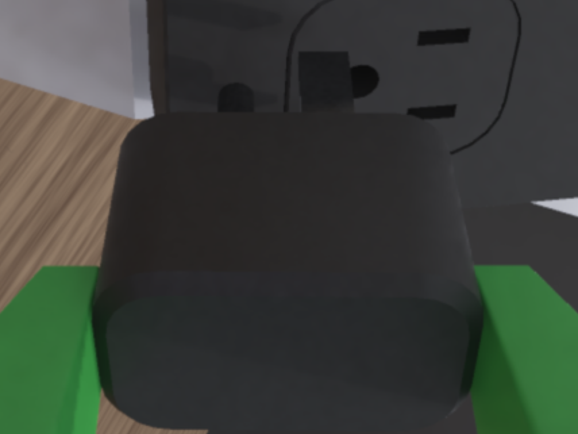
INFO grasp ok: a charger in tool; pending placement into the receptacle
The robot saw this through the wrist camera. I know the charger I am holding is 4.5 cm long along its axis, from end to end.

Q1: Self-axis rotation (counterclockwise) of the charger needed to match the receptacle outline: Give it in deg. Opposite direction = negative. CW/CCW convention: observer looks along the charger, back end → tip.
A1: -2

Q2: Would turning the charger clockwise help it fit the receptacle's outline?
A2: Yes.

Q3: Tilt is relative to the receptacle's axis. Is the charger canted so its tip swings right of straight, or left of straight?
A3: Right

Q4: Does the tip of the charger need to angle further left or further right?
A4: Further left

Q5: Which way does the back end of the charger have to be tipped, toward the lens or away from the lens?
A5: Away from the lens

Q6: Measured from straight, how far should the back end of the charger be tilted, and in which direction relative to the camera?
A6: 4°, away from the camera

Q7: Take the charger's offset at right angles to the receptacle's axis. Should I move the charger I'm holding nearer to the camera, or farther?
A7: I should move it farther.

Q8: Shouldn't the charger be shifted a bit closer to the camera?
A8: No

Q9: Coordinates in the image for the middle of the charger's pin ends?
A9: [281, 95]

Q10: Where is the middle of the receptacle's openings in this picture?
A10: [401, 78]

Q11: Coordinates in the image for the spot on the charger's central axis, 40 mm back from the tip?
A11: [285, 327]

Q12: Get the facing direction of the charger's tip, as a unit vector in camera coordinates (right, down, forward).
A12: [0.01, -0.62, 0.79]

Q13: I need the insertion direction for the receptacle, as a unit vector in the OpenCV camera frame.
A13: [-0.16, -0.63, 0.76]

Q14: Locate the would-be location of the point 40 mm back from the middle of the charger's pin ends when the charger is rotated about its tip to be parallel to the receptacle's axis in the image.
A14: [352, 328]

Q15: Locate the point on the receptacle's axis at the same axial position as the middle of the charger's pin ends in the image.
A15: [408, 94]

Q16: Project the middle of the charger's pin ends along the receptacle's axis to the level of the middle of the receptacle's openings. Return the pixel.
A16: [276, 79]
